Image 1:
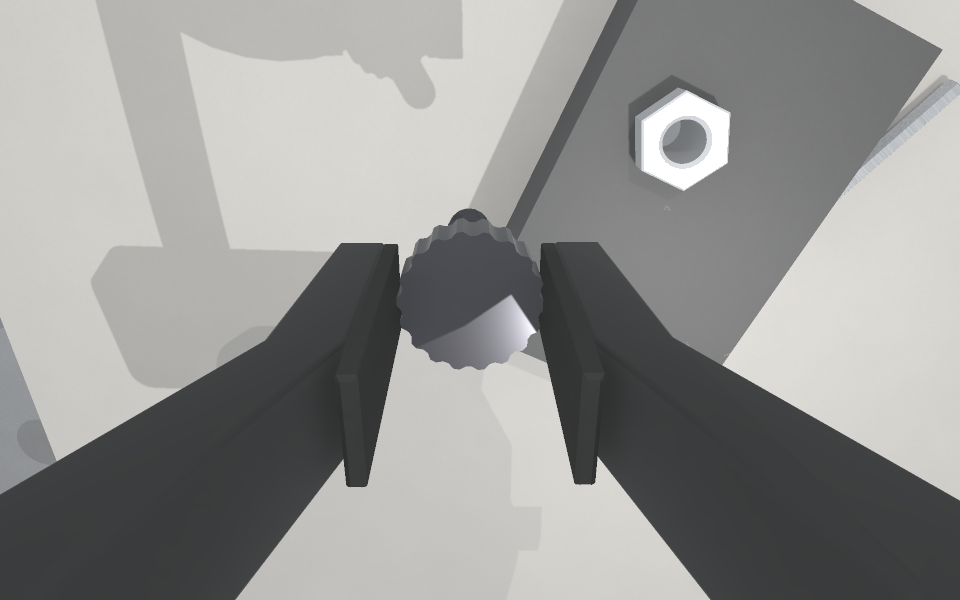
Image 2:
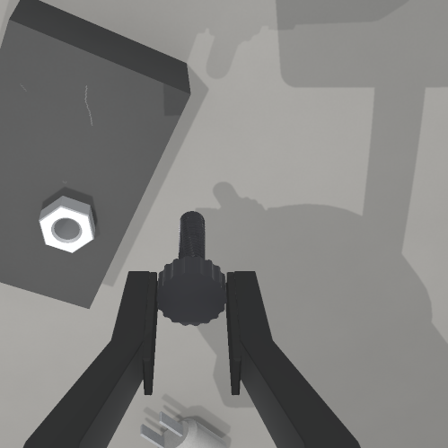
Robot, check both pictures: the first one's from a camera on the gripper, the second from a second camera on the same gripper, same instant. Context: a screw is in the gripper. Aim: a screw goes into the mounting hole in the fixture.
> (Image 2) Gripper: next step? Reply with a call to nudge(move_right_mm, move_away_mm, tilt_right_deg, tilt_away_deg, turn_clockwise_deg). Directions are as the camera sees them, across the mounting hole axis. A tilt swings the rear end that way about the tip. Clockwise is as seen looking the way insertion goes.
nudge(-40.6, 17.2, 3, -2, 0)
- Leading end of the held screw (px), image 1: (469, 229)
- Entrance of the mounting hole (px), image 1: (685, 142)
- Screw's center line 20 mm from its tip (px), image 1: (469, 262)
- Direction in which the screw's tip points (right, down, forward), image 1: [-0.02, -0.36, 0.93]
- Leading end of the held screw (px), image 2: (192, 220)
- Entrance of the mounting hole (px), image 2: (66, 230)
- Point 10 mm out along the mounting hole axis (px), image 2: (63, 247)
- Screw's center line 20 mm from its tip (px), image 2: (191, 260)
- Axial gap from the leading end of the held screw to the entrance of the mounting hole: 16.7 mm
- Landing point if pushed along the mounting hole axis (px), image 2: (189, 193)
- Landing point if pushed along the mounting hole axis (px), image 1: (473, 206)
